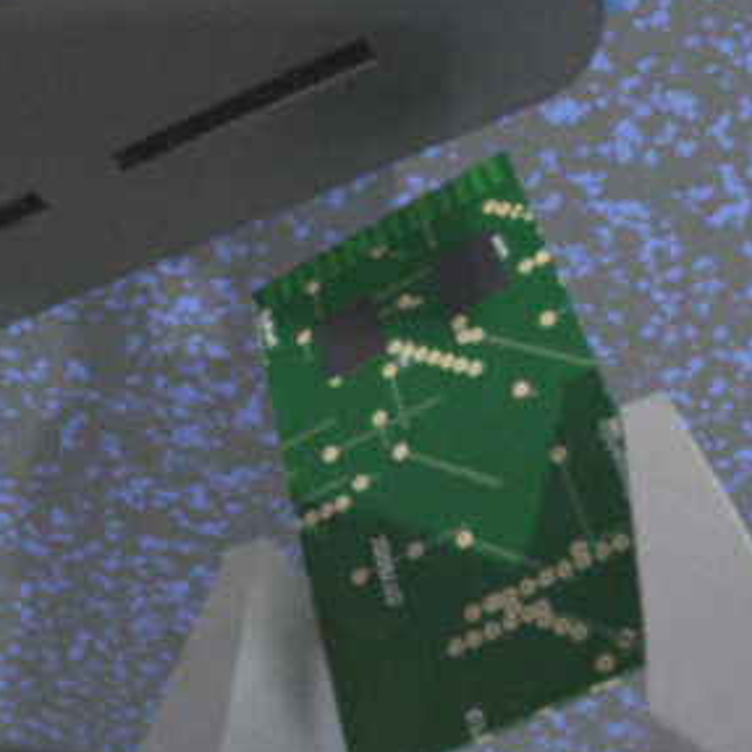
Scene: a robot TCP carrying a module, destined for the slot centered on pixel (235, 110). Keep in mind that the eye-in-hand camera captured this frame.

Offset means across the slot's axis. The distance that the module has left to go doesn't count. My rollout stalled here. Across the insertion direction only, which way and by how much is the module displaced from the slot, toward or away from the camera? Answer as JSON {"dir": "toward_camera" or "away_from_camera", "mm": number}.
{"dir": "away_from_camera", "mm": 6.0}

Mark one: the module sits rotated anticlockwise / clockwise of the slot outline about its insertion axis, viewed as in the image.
anticlockwise

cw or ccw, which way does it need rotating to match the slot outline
cw

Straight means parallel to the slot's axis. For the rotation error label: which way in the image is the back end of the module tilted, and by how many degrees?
Right, 15°

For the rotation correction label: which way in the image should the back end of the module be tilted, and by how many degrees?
Left, 15°

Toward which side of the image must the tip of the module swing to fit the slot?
Right

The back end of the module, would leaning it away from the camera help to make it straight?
No

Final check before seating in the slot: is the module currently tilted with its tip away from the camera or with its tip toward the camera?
It is tilted with its tip 5° toward the camera.

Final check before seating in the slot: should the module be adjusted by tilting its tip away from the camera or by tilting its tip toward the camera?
It should be adjusted by tilting its tip 5° away from the camera.

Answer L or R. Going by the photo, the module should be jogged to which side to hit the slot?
L

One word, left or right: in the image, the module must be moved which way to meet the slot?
left
